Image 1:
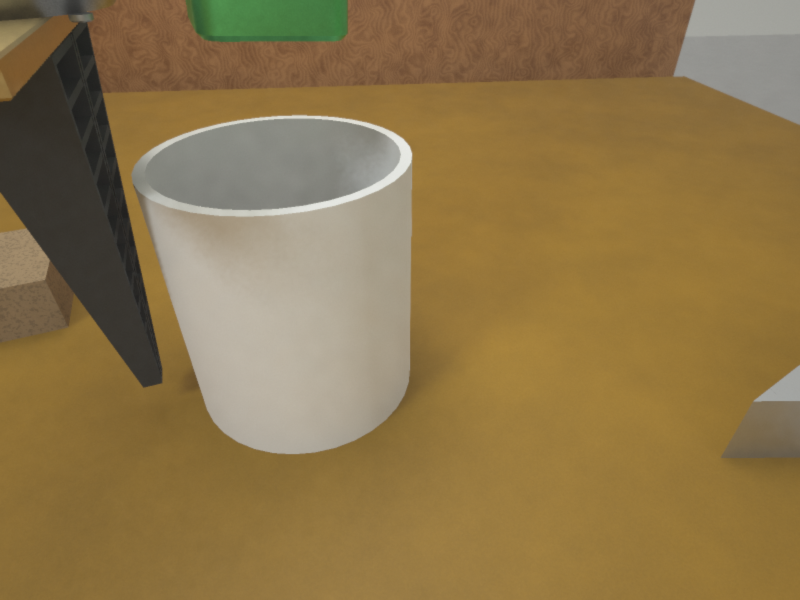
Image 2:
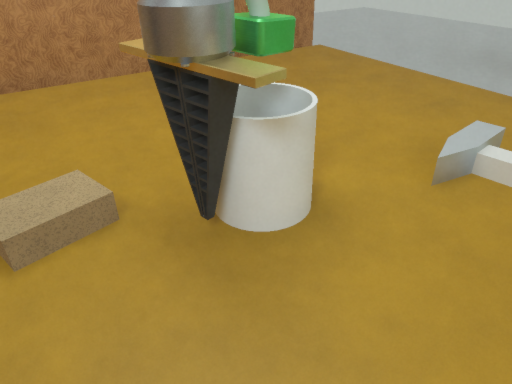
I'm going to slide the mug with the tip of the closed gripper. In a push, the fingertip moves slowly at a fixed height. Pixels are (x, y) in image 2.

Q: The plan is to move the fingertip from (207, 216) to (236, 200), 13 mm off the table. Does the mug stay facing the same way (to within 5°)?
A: Yes.
